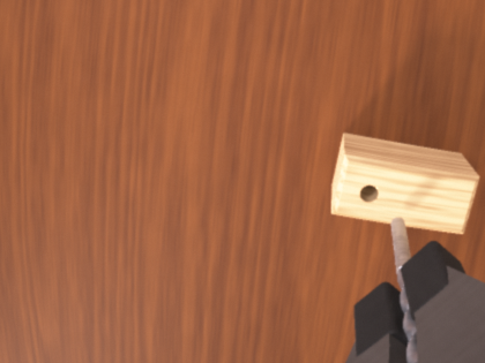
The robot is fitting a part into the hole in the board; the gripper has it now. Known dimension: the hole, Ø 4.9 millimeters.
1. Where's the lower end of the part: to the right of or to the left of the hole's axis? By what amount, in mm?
right, 5.7 mm

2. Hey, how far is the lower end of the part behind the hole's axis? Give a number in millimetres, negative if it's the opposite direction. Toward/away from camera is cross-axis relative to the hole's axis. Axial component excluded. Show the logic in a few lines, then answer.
Leading end at (397, 222), hole at (369, 193)
Gap along the axis ≈ 2.9 mm
Pushed straight in, it lands at (396, 218)
Its miss has a component of 29.6 px away from the viewer
Scale that way ≈ 3.38 px/mm
Offset = 29.6 / 3.38 = 8.8 mm
So: +8.8

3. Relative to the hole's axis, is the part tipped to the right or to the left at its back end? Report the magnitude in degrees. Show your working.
Leading end at (397, 222)
50 mm back along its center line: (414, 336)
If it were straight, that would be at (426, 327)
The difference has a component of 13.6 px to the left
At about 5.55 px/mm, that's 13.6 / 5.55 = 2.5 mm
Its back end leans asin(2.5 / 50) = 3° that way, so its leading end points to the right
So: left, 3 degrees

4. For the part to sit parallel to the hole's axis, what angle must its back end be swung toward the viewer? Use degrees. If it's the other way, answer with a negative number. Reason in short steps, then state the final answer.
If it were straight, the part would be seen about 25° from end-on
It's seen about 26° from end-on
Its back end leans 26 - 25 = 1° away from the viewer, so its leading end points toward the viewer
So: +1
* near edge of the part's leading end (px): (396, 216)
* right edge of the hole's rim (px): (378, 191)
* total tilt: 3 degrees
